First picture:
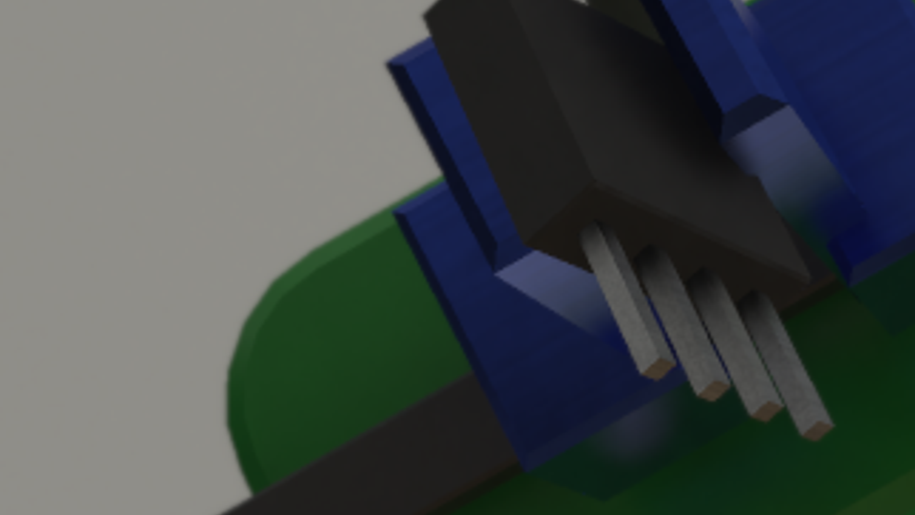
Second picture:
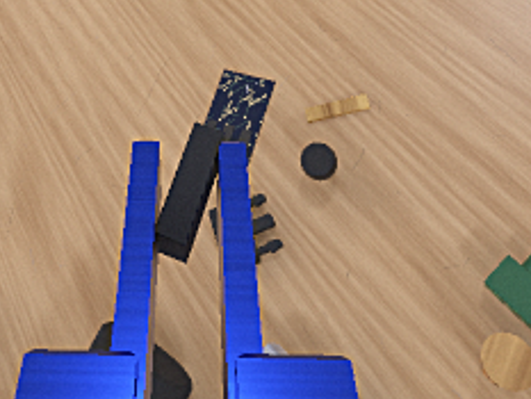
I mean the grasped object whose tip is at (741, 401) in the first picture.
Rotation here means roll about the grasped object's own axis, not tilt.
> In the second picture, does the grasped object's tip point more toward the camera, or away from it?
Away

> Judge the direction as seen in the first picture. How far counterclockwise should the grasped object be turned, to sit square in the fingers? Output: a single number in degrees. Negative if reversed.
-20

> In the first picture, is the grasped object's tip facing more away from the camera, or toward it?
Toward

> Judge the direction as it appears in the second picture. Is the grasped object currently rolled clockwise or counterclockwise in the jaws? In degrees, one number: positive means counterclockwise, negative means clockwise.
-20

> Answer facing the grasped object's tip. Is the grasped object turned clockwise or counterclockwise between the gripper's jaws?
Counterclockwise

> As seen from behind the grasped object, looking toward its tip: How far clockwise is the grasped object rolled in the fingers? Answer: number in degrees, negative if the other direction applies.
20
